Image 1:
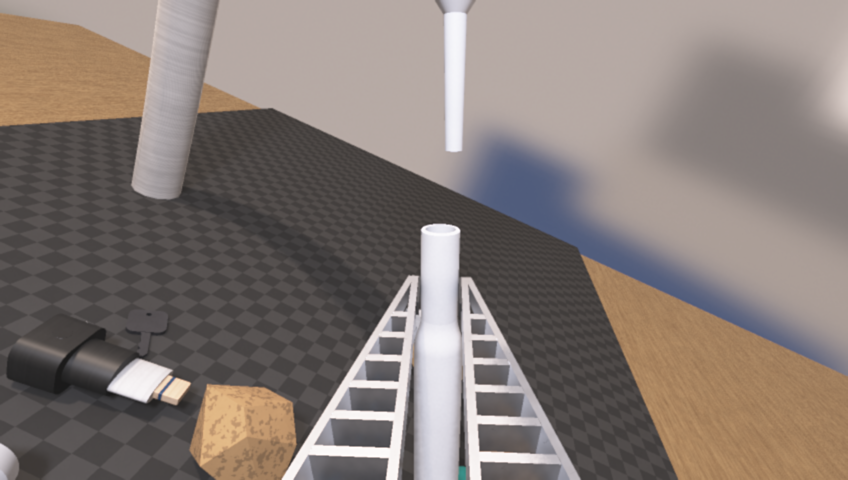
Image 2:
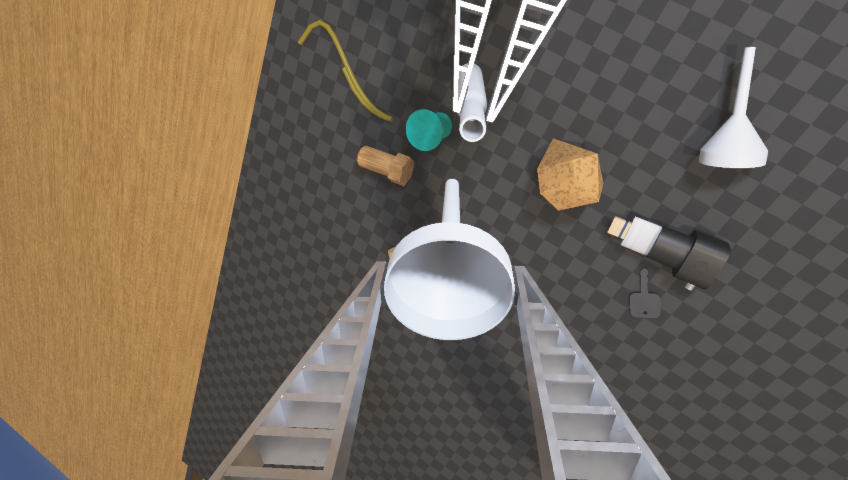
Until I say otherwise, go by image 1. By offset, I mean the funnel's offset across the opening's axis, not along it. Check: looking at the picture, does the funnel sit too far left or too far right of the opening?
Too far right
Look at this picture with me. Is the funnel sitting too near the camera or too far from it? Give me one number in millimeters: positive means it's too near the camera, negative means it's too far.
-22.5 mm
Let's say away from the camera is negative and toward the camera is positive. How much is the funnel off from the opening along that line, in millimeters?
-22.5 mm
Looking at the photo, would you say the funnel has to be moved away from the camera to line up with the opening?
No
